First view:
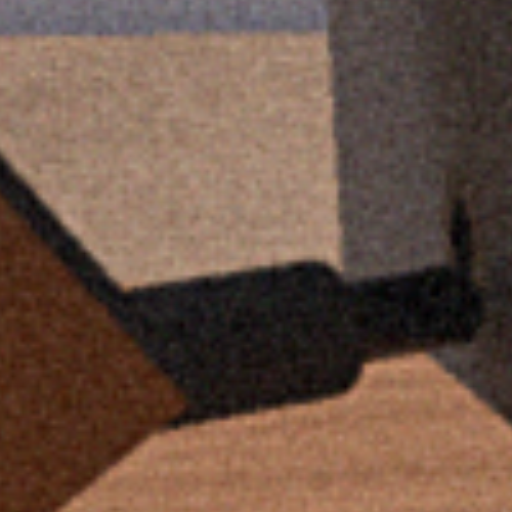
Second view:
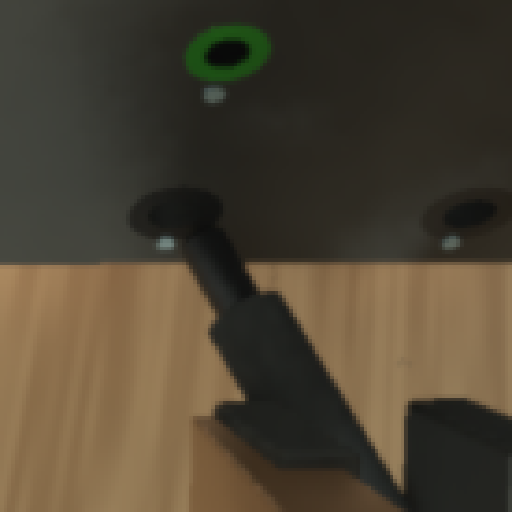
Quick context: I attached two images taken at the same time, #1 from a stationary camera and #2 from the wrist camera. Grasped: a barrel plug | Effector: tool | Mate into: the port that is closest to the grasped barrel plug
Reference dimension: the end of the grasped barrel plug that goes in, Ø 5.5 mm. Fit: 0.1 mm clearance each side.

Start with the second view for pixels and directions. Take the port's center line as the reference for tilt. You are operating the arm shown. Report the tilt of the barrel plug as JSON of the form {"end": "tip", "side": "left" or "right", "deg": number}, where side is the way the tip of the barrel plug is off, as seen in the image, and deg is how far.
{"end": "tip", "side": "left", "deg": 21}
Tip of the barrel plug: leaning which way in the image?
Left
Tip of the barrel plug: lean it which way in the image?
Right
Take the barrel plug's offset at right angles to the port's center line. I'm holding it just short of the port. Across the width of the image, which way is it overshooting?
To the right.
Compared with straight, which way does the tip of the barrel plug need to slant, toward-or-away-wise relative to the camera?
Away from the camera
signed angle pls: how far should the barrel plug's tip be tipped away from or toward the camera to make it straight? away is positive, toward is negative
+5°
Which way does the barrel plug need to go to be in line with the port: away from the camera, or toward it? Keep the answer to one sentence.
It needs to go toward the camera.
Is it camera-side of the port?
No.
